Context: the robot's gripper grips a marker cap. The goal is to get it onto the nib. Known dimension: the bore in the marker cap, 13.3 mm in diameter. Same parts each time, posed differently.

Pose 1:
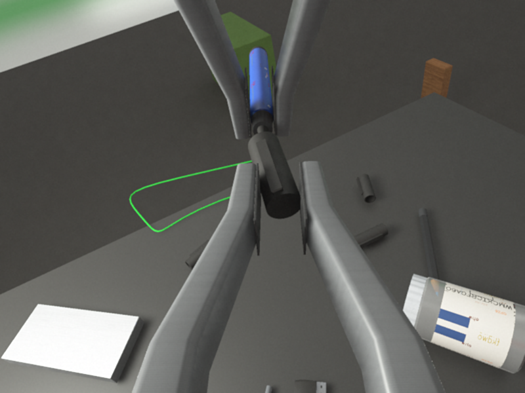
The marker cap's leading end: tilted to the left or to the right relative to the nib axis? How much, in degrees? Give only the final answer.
10 degrees left
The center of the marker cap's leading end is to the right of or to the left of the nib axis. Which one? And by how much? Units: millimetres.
0 mm
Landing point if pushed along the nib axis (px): [262, 124]
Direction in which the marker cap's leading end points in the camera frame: [-0.21, -0.72, 0.67]

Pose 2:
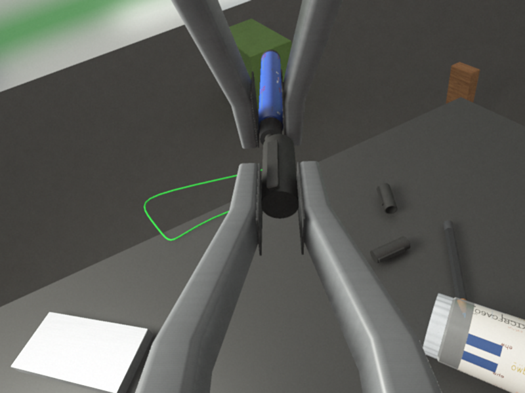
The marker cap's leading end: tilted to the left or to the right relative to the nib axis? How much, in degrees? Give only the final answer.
0 degrees
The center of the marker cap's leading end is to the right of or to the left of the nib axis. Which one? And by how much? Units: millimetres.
4 mm right
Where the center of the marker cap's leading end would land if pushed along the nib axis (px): [278, 146]
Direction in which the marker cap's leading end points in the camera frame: [0.02, -0.68, 0.74]

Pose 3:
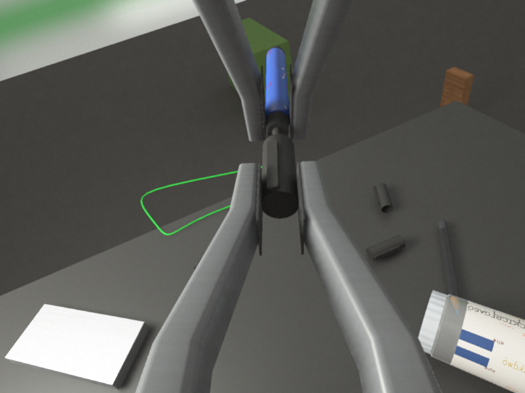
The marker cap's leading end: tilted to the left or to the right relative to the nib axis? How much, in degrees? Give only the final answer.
0 degrees
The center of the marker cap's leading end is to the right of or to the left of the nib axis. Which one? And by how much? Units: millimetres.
0 mm
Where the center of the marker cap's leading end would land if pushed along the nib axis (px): [278, 140]
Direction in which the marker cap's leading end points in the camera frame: [0.01, -0.68, 0.73]

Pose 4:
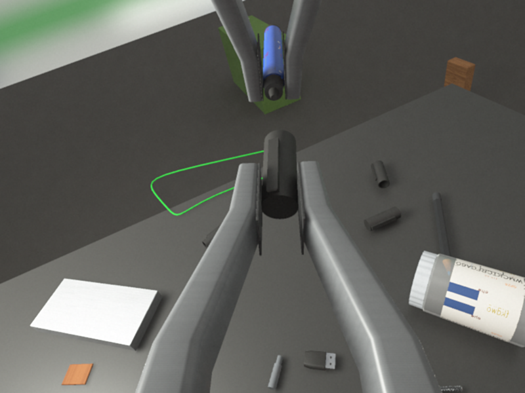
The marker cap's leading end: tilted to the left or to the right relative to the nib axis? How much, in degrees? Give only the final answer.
1 degree right
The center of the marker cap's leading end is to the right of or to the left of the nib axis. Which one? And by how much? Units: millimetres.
3 mm right
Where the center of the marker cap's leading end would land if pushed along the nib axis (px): [278, 98]
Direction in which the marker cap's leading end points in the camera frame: [0.03, -0.75, 0.66]

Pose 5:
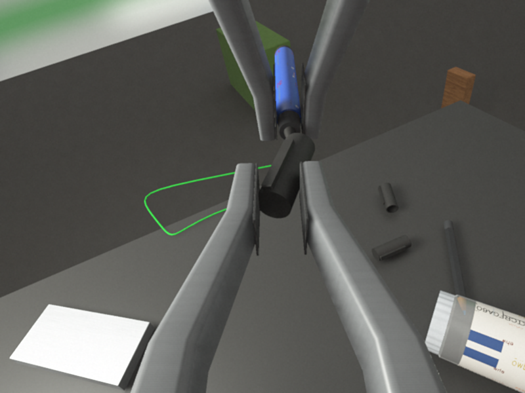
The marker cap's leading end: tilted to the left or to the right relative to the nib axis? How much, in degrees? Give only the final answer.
19 degrees right
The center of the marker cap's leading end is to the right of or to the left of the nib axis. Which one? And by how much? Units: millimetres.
4 mm right
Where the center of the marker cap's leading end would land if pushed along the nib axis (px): [298, 138]
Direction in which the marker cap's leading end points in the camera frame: [0.33, -0.68, 0.65]

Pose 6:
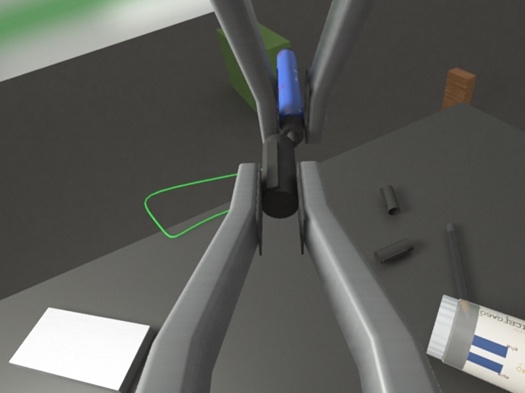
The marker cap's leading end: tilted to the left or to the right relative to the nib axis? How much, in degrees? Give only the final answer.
0 degrees
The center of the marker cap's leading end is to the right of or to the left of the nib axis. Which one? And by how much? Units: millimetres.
8 mm left
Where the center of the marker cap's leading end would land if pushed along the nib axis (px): [278, 145]
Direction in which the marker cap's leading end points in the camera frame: [0.01, -0.68, 0.74]

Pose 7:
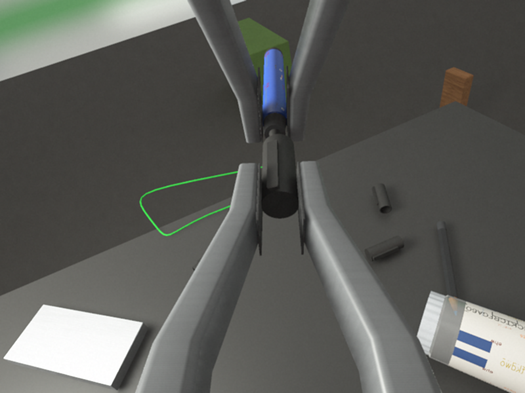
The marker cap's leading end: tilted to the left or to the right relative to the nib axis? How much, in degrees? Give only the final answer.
0 degrees
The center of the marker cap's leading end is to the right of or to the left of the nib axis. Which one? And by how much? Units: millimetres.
2 mm right
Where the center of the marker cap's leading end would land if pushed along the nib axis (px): [278, 140]
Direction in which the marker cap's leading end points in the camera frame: [0.01, -0.68, 0.73]

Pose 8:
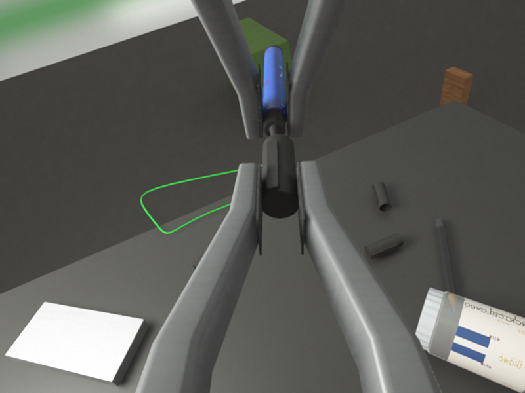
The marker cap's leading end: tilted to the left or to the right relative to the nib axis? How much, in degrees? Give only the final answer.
0 degrees
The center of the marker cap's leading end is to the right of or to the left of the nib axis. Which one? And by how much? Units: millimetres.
2 mm right
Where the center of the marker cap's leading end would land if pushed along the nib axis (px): [278, 136]
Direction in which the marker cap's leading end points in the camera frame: [0.01, -0.68, 0.73]
